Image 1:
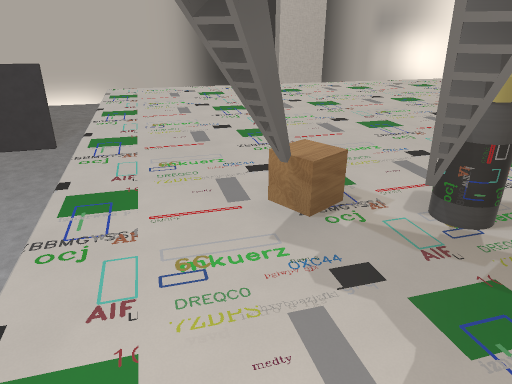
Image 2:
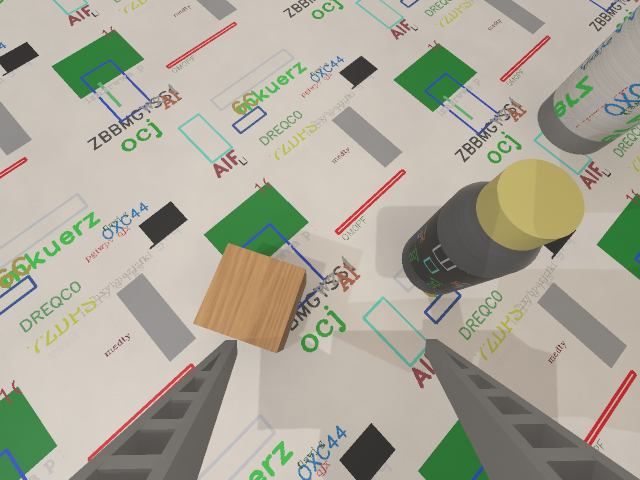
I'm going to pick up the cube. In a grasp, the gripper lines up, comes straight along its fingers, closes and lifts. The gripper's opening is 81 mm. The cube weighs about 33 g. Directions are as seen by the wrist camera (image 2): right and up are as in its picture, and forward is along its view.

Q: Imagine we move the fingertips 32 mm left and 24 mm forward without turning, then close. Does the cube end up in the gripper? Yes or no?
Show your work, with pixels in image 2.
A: Open fingertips: (185, 329) and (346, 329)
Their height above the table: 12 mm
Way in: clear.
The fingers overlap it by 26 mm from their tips.
Width at the pads: 39 mm
Once gripped, the pads press on it about 5° from head-on.
Weight: about 33 g
Center of mass: (257, 300)
The pads can hold that.
Answer: Yes

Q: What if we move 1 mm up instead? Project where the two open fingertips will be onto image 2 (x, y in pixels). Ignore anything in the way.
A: (237, 343) and (425, 342)

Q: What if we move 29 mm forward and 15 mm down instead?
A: (251, 357) and (406, 356)
